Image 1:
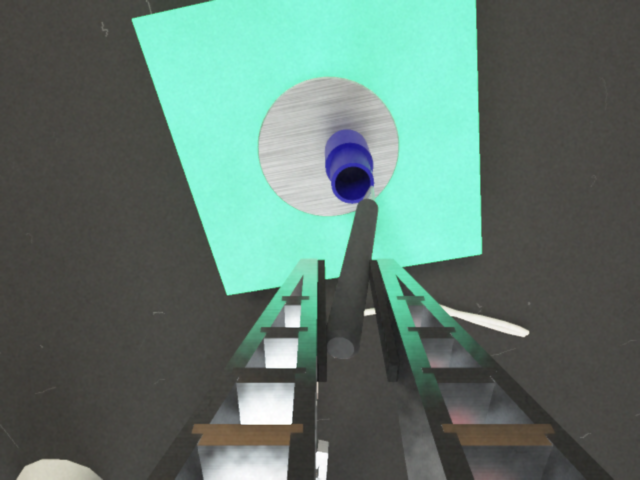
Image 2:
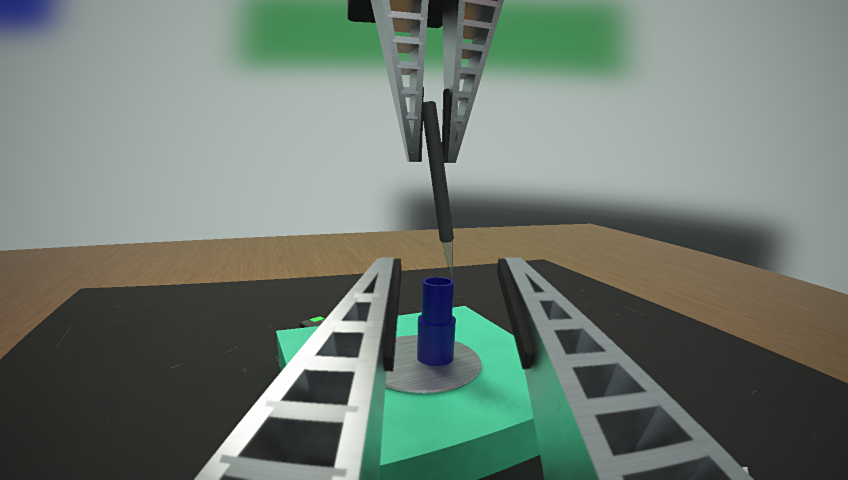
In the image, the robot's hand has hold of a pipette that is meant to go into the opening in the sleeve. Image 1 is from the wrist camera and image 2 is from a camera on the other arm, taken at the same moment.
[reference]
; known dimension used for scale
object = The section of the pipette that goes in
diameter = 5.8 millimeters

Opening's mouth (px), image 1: (352, 183)
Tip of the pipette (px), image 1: (371, 187)
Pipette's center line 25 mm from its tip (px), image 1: (366, 214)
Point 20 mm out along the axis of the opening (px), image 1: (356, 204)
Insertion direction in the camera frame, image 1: [0.00, -0.46, 0.89]
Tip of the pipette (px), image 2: (451, 277)
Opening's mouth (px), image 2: (438, 281)
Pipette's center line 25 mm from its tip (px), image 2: (445, 231)
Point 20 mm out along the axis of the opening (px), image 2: (439, 243)
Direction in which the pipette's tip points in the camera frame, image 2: [0.14, 0.96, 0.24]
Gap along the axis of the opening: 2 mm
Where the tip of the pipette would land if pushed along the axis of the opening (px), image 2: (451, 281)
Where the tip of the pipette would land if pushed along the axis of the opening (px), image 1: (371, 185)

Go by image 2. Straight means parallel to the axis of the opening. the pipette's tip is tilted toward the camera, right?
no

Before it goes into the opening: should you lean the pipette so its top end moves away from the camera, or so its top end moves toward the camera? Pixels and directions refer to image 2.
away

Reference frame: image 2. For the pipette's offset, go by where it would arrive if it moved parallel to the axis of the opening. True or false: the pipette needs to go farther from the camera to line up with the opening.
False

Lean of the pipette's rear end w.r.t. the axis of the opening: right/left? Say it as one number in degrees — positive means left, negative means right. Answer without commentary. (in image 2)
9

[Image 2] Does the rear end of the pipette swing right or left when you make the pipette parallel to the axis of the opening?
Right

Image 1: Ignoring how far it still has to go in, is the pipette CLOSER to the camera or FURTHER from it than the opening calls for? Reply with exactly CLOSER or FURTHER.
FURTHER

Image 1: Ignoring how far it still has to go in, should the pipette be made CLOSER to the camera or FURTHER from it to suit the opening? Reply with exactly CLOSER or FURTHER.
CLOSER
